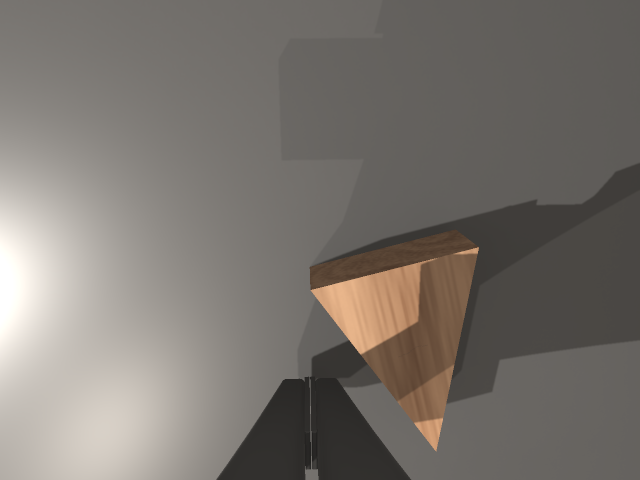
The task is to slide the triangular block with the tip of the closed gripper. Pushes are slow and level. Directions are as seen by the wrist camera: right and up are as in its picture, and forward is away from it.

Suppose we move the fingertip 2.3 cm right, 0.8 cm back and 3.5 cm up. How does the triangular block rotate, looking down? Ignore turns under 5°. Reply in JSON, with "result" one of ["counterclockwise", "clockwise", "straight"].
{"result": "clockwise"}

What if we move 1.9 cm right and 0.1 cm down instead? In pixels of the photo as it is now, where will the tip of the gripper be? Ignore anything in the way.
[371, 396]

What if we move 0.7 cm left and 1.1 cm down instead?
[288, 430]

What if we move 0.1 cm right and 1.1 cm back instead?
[312, 405]
